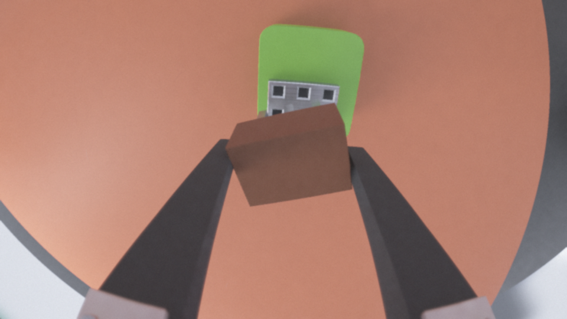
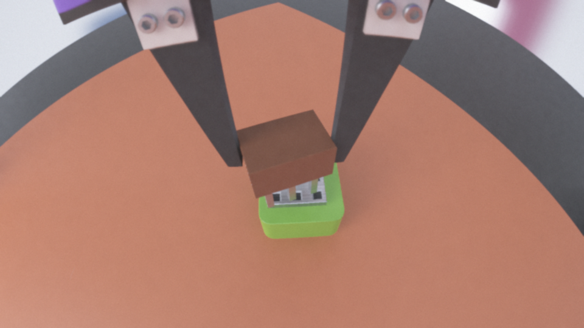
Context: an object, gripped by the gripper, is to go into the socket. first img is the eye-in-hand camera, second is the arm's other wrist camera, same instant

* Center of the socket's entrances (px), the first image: (302, 105)
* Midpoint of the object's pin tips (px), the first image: (292, 120)
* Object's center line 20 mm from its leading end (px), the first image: (292, 140)
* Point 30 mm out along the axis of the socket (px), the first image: (306, 132)
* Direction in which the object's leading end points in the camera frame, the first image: [0.03, -0.53, 0.85]
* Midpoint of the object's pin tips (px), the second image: (288, 188)
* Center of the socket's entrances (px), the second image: (296, 186)
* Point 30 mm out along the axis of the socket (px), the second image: (296, 155)
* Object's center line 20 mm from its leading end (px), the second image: (286, 167)
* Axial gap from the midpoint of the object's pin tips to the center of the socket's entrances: 7 mm
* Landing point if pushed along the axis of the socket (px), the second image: (288, 194)
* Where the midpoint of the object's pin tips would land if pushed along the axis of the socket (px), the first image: (292, 114)

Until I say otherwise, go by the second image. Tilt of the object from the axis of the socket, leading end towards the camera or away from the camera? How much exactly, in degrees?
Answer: 1° towards

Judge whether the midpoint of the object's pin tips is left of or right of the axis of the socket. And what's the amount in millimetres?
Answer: 5 mm left

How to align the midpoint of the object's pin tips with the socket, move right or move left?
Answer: Right

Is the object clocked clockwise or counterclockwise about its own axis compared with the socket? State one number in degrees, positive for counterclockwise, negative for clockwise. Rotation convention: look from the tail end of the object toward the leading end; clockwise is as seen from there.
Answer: +17

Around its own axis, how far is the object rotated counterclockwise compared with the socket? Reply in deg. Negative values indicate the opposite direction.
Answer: +17

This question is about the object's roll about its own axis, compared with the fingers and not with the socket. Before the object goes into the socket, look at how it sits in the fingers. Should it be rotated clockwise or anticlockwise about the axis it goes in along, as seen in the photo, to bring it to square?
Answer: It should be rotated clockwise.

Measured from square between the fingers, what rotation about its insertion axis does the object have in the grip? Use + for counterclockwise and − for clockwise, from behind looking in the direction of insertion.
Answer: 17°

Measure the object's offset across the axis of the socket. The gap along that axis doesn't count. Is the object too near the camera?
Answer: Yes

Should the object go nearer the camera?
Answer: No

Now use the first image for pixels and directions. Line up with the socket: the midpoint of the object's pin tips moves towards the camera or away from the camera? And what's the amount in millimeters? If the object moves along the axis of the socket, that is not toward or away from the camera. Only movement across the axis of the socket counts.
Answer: 4 mm towards

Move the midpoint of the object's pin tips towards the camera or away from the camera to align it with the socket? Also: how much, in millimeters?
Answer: 4 mm towards
